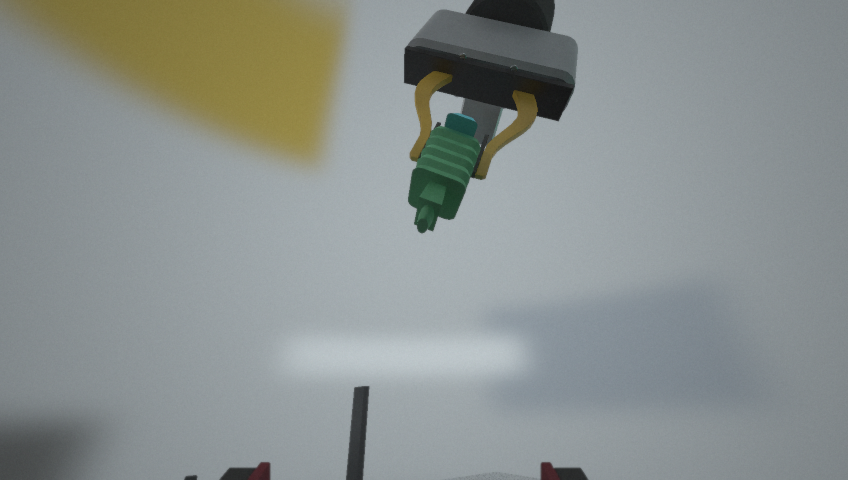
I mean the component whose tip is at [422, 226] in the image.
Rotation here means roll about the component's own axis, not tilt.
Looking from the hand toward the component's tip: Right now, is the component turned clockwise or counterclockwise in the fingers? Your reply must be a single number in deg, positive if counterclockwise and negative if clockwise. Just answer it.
6

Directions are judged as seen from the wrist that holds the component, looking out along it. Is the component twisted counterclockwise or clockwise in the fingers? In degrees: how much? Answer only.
Counterclockwise, 6 degrees
